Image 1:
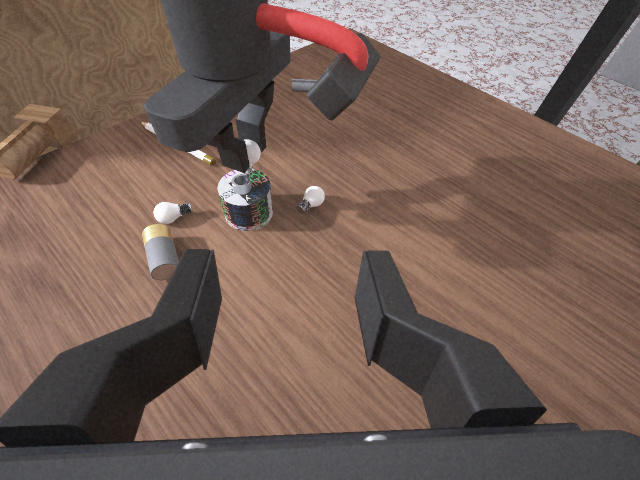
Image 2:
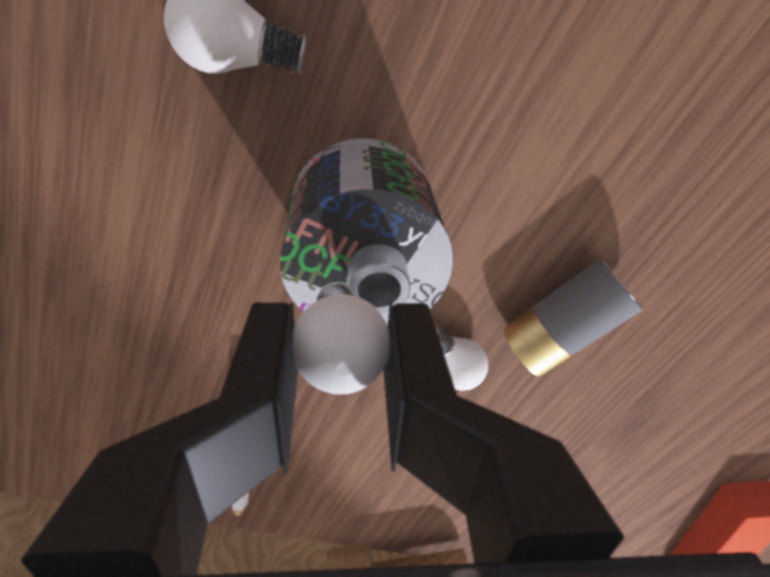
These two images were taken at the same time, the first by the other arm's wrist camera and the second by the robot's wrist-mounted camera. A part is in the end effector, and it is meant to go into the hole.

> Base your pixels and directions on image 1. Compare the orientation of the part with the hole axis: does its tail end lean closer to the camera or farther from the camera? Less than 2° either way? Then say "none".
Closer
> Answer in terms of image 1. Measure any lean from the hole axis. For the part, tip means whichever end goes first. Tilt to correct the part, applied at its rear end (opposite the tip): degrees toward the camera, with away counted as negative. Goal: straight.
-11°
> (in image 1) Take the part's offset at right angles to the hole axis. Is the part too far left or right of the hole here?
right
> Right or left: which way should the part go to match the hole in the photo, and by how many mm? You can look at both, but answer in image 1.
Left, 6.8 mm
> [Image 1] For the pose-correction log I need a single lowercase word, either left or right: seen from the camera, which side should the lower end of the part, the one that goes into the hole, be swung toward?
right
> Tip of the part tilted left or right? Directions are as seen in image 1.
Left
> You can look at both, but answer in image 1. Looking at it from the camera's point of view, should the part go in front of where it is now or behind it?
front
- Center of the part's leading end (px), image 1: (245, 169)
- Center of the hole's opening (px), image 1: (240, 180)
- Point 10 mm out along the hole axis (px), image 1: (239, 172)
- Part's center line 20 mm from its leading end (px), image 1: (247, 156)
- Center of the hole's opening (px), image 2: (379, 290)
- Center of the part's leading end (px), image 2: (337, 300)
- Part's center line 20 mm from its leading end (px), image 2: (340, 331)
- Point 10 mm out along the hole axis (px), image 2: (381, 311)
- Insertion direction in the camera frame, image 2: [-0.07, -0.59, 0.80]
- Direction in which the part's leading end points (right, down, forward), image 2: [-0.13, -0.37, 0.92]
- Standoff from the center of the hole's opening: 3.6 mm
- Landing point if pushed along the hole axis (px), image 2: (337, 292)
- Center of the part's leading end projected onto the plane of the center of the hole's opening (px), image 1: (246, 172)
